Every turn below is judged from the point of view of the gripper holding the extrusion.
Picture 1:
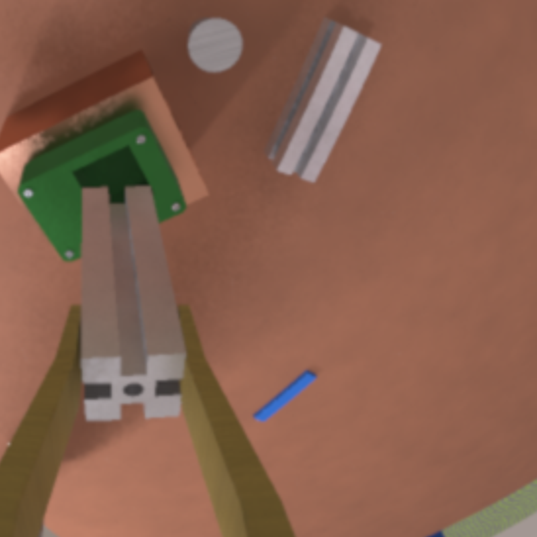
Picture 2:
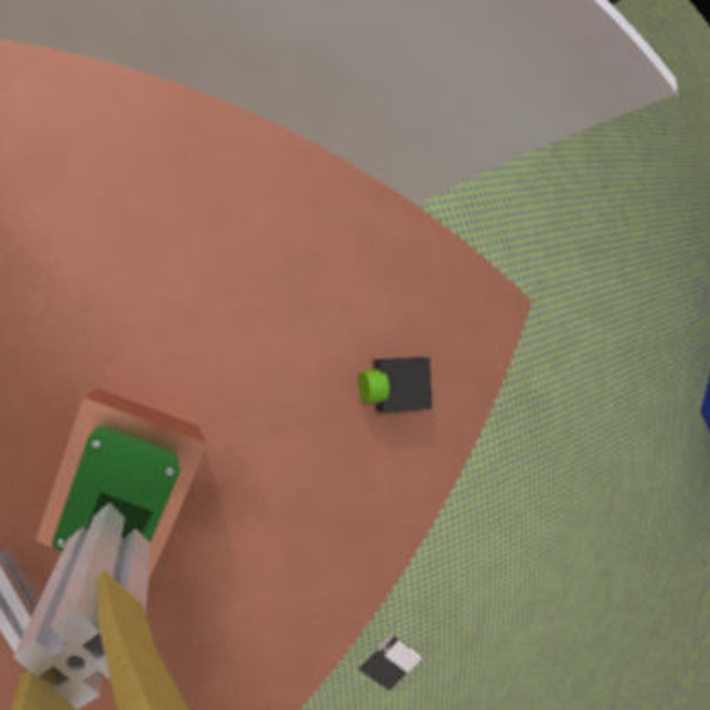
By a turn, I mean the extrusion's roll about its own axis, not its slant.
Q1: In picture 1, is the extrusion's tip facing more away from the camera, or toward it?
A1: away
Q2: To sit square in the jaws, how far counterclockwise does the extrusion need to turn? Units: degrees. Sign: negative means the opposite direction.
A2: 0.3
